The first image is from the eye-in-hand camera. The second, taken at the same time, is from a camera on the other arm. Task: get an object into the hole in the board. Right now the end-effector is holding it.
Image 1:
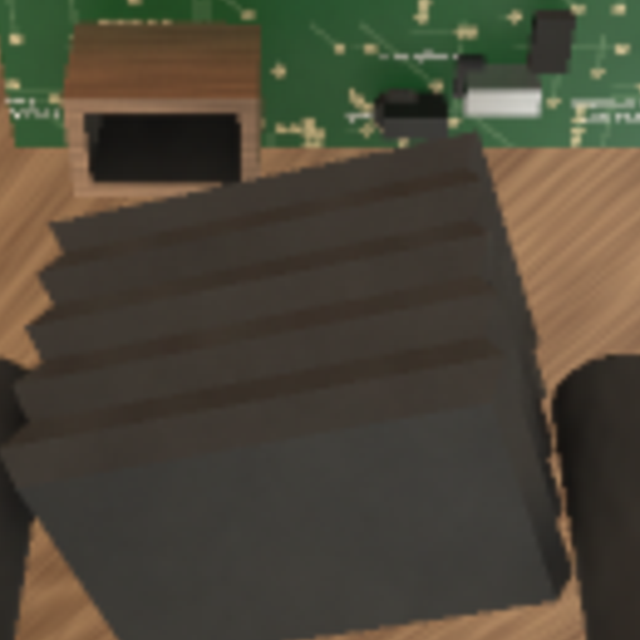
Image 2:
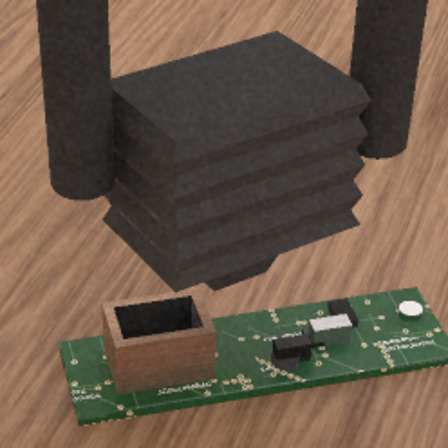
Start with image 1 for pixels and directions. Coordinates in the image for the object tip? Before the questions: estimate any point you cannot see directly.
x=303, y=202
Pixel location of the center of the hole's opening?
x=163, y=149
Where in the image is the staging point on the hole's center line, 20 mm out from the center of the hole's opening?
x=151, y=273
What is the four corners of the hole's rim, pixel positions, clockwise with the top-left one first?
x=82, y=113, x=239, y=113, x=241, y=184, x=91, y=183
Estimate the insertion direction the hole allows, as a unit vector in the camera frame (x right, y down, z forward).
[0.00, -0.66, 0.75]
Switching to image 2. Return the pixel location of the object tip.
x=230, y=272
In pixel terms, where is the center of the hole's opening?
x=158, y=317
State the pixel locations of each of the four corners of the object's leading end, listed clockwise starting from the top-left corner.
x=194, y=272, x=245, y=254, x=265, y=272, x=214, y=291
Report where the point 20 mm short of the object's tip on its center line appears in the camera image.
x=230, y=195
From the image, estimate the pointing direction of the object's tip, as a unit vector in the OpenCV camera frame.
[0.04, 0.77, 0.64]
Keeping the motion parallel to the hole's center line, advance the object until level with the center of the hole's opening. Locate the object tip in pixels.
x=228, y=305
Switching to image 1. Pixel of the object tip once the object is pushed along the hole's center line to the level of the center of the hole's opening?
x=303, y=147
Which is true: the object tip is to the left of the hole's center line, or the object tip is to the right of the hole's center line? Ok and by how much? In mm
16.6 mm right
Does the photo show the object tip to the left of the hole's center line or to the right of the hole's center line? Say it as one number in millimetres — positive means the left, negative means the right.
-16.6
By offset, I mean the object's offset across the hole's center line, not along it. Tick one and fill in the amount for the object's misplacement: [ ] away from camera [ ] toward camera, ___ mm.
Toward camera, 1.4 mm
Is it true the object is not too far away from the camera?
Yes
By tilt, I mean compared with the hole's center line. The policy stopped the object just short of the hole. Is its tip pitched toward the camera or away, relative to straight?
Its tip is pitched away from the camera.
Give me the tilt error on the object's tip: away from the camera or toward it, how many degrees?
Away from the camera, 3°
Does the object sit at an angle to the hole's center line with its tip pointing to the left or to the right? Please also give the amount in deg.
1° right
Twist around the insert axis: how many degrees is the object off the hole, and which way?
17°, counterclockwise
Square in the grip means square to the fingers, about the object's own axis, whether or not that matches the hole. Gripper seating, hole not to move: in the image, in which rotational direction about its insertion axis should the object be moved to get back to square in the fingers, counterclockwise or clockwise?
Clockwise
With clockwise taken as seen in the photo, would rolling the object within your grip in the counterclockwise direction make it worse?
Yes
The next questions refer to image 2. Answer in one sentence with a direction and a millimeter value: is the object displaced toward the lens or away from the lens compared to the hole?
It is displaced 4.6 mm away from the lens.
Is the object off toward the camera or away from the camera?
away from the camera
